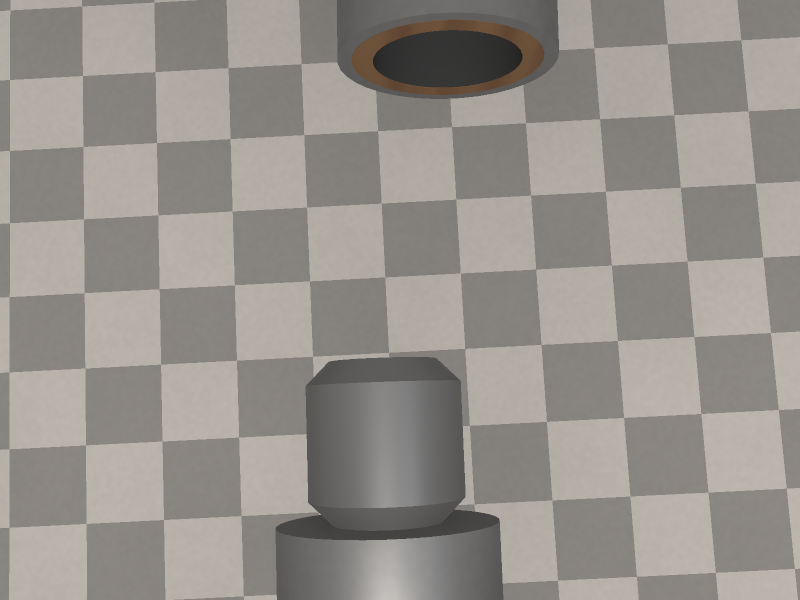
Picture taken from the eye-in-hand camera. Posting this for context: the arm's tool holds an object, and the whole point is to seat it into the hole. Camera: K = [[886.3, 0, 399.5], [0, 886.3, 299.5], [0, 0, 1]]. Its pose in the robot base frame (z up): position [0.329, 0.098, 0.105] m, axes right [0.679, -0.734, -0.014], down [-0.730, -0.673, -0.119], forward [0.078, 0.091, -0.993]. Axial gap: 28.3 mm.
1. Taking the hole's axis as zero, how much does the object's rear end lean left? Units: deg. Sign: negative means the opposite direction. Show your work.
Tip at (382, 360)
10 mm back along its center line: (386, 475)
If it were straight, that would be at (383, 475)
The difference has a component of 2.7 px right
At about 11.51 px/mm, that's 2.7 / 11.51 = 0.2 mm
Its rear end leans asin(0.2 / 10) = 1° that way, so its tip points left
Answer: -1
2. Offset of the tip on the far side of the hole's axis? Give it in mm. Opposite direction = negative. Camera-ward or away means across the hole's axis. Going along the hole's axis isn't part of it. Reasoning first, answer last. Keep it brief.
Tip at (382, 360), hole at (447, 61)
Gap along the axis ≈ 28.3 mm
Pushed straight in, it lands at (379, 51)
Its miss has a component of 10.5 px toward the camera
Scale that way ≈ 4.2 px/mm
Offset = 10.5 / 4.2 = 2.5 mm
Answer: -2.5
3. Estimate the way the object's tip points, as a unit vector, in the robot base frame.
[0.71, 0.70, 0.01]
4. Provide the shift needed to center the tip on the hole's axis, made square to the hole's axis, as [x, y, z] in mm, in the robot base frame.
[4.4, -4.6, -2.5]
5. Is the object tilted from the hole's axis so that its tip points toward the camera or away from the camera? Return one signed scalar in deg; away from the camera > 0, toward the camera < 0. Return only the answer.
0
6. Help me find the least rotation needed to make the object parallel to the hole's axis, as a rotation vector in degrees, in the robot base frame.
[0, 0, -1]
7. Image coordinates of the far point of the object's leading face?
(384, 362)
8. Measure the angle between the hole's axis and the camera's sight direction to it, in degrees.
68 degrees
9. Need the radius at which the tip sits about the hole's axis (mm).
6.8 mm
